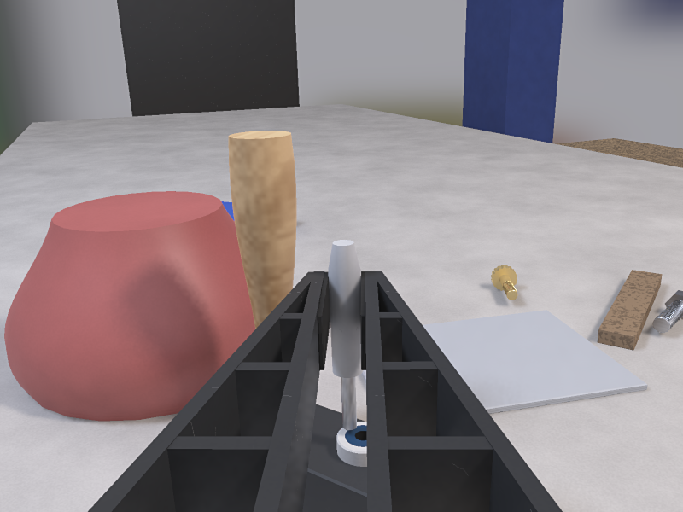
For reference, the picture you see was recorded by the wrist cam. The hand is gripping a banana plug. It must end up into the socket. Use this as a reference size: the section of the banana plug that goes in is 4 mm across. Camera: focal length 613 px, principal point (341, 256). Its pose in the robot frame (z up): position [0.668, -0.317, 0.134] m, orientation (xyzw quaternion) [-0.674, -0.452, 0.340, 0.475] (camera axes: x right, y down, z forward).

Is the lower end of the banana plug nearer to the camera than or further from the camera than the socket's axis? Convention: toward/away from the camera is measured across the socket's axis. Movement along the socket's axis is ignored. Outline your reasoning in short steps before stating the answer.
Tip at (349, 427), socket at (363, 435)
Gap along the axis ≈ 1.6 mm
Pushed straight in, it lands at (350, 432)
Its miss has a component of 3.1 px further from the camera
Scale that way ≈ 2.13 px/mm
Offset = 3.1 / 2.13 = 1.5 mm
Answer: Further

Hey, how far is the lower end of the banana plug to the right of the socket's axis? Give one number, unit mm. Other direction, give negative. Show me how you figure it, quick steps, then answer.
Tip at (349, 427), socket at (363, 435)
Gap along the axis ≈ 1.6 mm
Pushed straight in, it lands at (350, 432)
Its miss has a component of 13.1 px to the left
Scale that way ≈ 3.59 px/mm
Offset = 13.1 / 3.59 = 3.6 mm
Answer: -3.6

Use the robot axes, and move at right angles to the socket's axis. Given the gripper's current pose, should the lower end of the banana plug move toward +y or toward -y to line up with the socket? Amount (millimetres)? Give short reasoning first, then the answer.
Move to the right ≈ 3.6 mm, along [0.37, 0.93, 0.00]
Move further from the camera ≈ -1.5 mm, along [-0.93, 0.37, 0.00]
y: 3.6 × 0.93 + -1.5 × 0.37 = 2.8 mm
Answer: 2.8 mm +y

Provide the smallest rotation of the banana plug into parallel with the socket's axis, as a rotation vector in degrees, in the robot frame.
[0, 1, 0]

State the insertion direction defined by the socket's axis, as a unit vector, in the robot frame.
[0.00, 0.00, -1.00]

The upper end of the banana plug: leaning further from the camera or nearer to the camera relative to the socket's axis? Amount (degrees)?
0°

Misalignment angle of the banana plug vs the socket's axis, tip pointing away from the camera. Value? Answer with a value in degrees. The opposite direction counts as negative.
0

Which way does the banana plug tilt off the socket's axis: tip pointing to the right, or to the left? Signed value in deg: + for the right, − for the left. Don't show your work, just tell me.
0

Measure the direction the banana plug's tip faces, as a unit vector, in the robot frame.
[0.01, 0.00, -1.00]

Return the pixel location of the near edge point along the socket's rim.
(363, 440)

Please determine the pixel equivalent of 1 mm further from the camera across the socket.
2.2

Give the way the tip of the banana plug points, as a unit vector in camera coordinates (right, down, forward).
[0.03, 0.95, 0.31]

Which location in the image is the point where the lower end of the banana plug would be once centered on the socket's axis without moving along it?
(363, 430)

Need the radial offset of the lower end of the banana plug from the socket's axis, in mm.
3.9
